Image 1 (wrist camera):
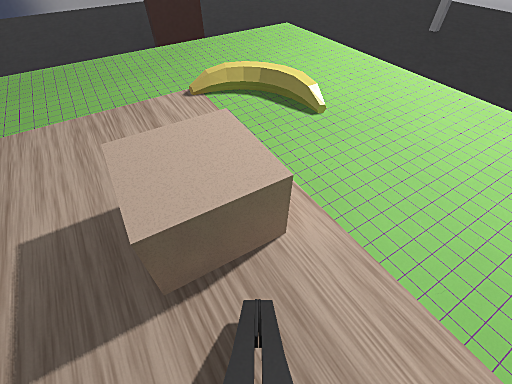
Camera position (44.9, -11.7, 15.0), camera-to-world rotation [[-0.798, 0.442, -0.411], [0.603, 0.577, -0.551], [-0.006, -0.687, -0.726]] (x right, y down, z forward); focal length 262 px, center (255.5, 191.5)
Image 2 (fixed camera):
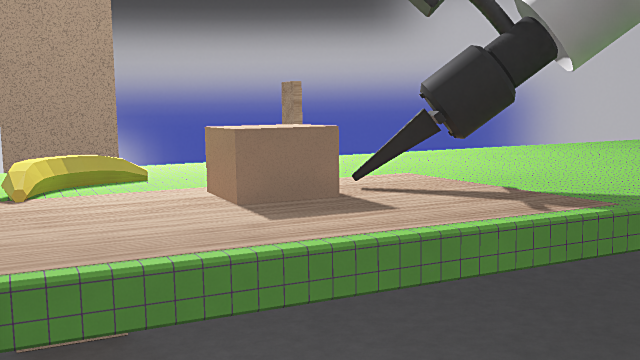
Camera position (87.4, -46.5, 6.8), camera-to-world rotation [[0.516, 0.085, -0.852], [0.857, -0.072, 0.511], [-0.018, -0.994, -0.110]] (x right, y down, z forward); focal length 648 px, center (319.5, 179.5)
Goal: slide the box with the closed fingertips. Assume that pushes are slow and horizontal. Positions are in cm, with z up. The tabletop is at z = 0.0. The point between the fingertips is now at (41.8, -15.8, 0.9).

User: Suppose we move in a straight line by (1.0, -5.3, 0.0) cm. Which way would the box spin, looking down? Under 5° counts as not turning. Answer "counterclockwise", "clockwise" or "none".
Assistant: clockwise
